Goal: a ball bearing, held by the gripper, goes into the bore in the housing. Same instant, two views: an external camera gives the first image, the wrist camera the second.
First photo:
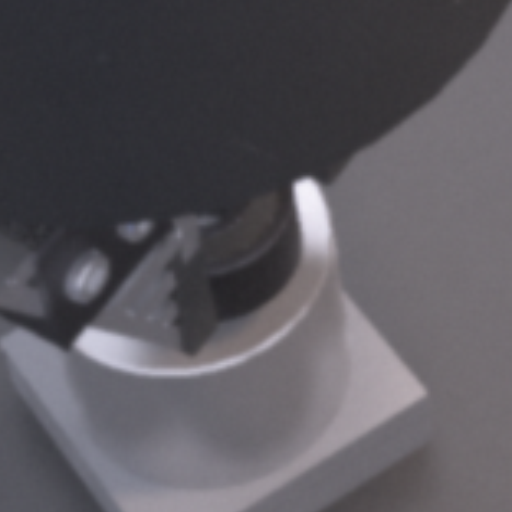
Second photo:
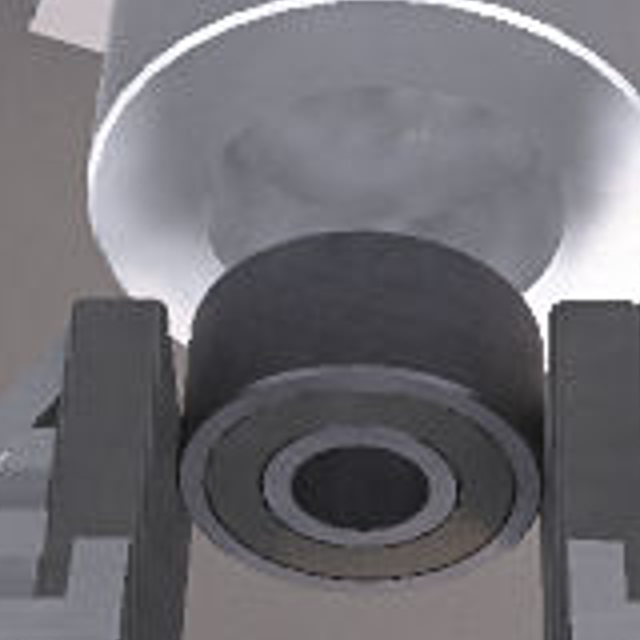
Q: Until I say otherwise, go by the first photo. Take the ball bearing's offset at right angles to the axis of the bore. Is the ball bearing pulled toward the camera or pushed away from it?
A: pulled

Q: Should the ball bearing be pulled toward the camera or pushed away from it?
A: pushed

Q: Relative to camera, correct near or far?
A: Far

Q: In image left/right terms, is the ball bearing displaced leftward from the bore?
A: No

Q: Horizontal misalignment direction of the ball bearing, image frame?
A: right
